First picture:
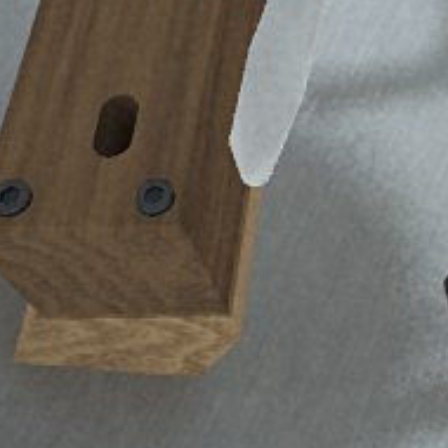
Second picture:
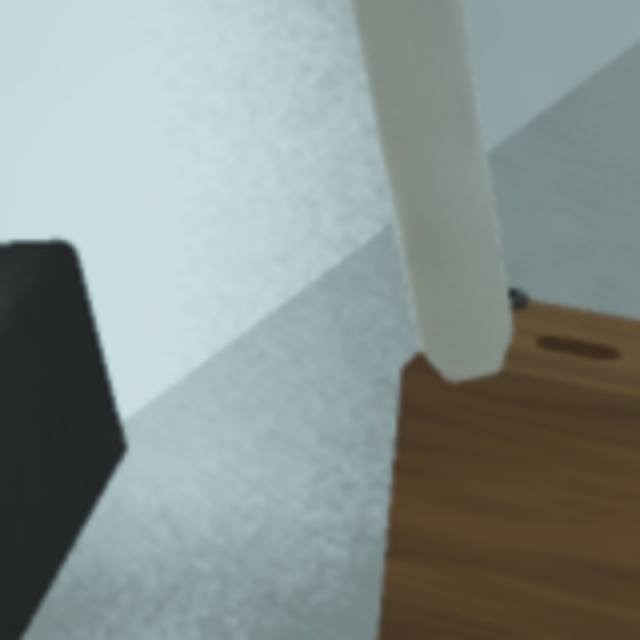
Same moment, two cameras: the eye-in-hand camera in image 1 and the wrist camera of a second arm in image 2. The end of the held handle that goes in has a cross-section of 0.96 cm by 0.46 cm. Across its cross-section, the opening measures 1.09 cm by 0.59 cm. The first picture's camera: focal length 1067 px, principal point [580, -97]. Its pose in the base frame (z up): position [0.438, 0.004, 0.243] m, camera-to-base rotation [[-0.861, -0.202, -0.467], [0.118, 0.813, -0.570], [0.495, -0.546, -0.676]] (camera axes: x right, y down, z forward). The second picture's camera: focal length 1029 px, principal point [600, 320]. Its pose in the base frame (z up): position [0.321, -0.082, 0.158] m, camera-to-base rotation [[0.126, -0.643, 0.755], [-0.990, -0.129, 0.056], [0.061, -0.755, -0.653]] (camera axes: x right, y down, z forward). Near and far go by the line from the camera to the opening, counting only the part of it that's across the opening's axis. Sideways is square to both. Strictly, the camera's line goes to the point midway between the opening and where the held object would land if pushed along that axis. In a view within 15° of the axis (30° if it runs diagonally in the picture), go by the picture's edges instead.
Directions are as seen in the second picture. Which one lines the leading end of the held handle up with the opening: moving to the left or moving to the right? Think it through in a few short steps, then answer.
Leading end at [472, 371], opening at [578, 348]
Gap along the axis ≈ 3.0 mm
Pushed straight in, it lands at [469, 398]
Its miss has a component of 100.7 px to the left
Scale that way ≈ 8.79 px/mm
Offset = 100.7 / 8.79 = 11.5 mm
Answer: right
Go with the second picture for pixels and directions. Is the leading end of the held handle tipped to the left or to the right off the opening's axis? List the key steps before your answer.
Leading end at [472, 371]
30 mm back along its center line: [421, 85]
If it were straight, that would be at [505, 76]
The difference has a component of 76.7 px to the left
At about 10.94 px/mm, that's 76.7 / 10.94 = 7.0 mm
Its back end leans asin(7.0 / 30) = 13° that way, so its leading end points to the right
Answer: right
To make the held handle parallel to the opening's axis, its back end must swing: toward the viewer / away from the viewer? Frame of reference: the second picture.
away
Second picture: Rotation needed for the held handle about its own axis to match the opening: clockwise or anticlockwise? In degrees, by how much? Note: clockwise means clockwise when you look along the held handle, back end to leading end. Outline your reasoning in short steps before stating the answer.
Across its leading end, its midline runs from [445, 377] to [500, 365]
Matched to the opening, that would run from [446, 370] to [499, 371]
So it's rolled about 26° anticlockwise
Answer: 26 degrees clockwise
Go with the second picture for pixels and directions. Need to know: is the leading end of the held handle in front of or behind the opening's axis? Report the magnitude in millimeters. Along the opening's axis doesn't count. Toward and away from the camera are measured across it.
20.3 mm in front
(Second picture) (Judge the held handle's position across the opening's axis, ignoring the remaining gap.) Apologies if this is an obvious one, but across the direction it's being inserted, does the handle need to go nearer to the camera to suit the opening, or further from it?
further
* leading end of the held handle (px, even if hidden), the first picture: [249, 161]
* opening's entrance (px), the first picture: [116, 125]
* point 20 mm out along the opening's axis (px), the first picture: [83, 64]
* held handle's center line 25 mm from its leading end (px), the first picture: [261, 121]
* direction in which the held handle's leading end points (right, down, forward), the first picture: [-0.33, 0.42, 0.85]
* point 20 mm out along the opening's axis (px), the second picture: [601, 189]
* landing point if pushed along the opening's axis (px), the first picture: [251, 169]
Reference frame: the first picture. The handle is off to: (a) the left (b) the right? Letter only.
b
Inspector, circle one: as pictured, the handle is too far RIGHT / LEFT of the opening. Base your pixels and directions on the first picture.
Right
